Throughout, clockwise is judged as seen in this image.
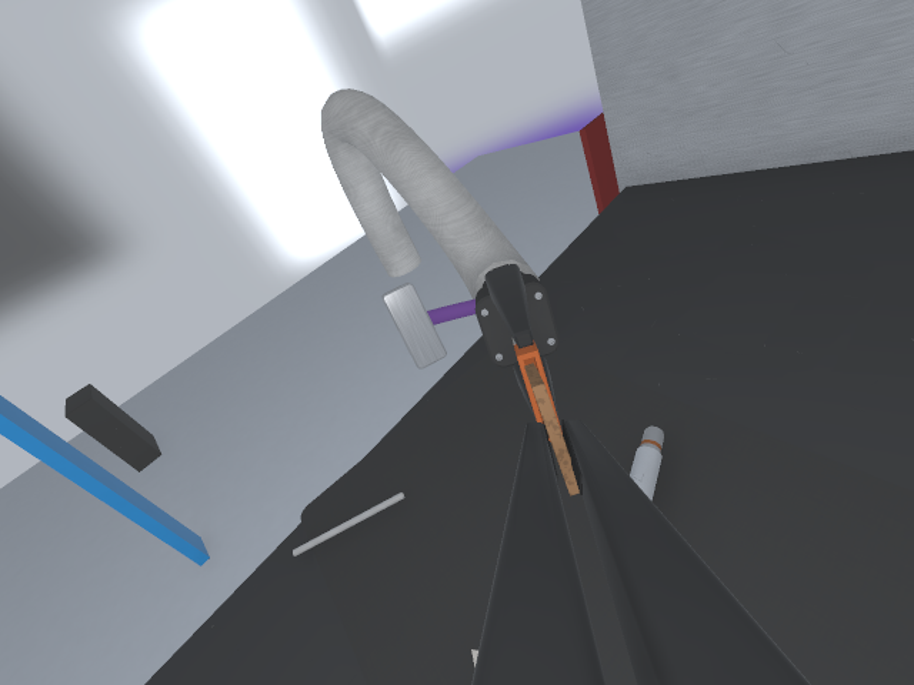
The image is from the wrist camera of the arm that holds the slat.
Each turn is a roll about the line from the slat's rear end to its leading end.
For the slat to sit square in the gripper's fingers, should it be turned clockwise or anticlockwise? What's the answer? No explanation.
Clockwise
